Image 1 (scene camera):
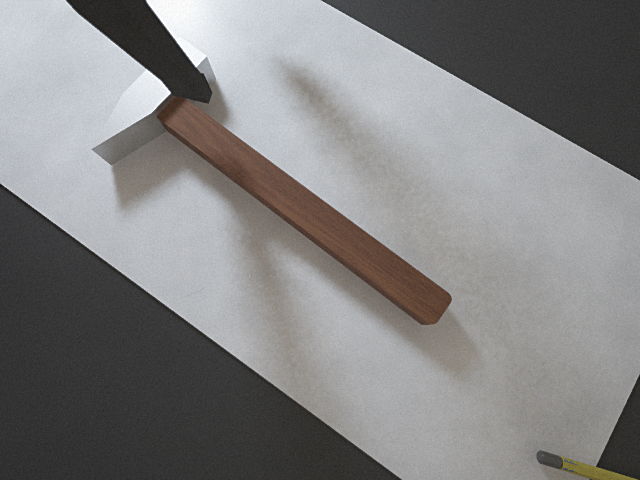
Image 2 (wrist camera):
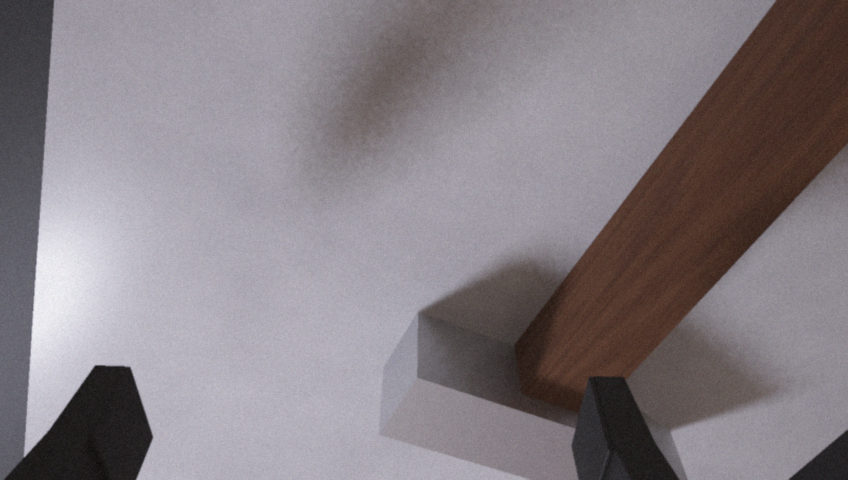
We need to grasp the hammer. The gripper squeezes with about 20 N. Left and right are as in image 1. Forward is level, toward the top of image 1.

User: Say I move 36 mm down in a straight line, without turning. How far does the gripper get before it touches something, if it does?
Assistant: About 24 mm
